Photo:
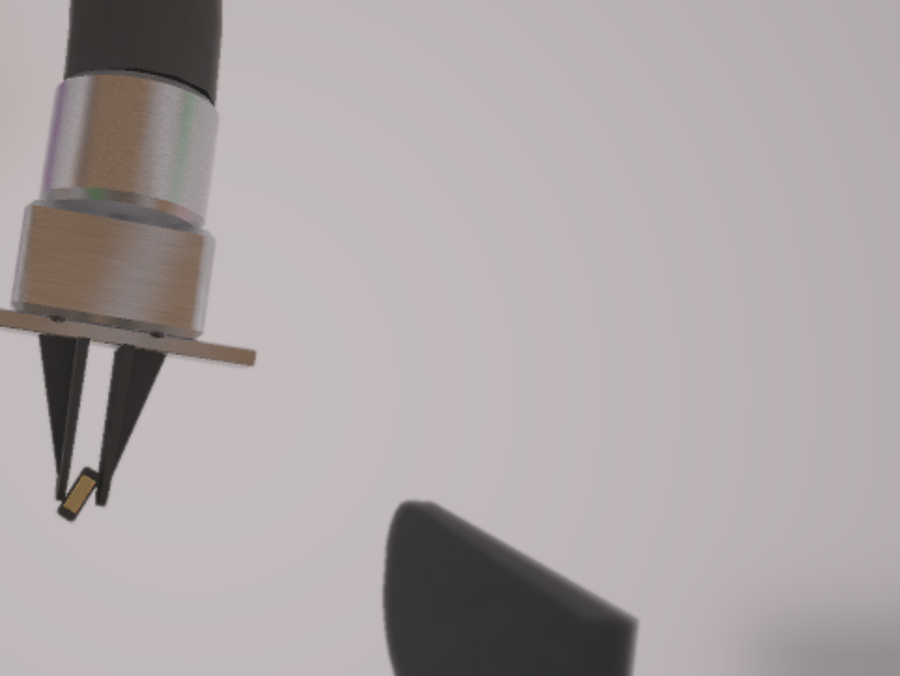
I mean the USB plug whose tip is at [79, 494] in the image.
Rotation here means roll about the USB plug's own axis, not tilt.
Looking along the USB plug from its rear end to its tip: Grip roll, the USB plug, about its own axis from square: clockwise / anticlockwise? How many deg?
anticlockwise, 24 degrees

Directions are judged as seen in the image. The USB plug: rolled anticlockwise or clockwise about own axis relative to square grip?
clockwise

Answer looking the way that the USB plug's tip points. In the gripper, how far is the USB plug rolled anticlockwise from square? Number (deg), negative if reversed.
24

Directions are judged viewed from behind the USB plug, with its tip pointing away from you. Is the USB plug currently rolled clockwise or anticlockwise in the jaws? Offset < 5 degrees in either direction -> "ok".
anticlockwise

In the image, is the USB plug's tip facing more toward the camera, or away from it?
toward
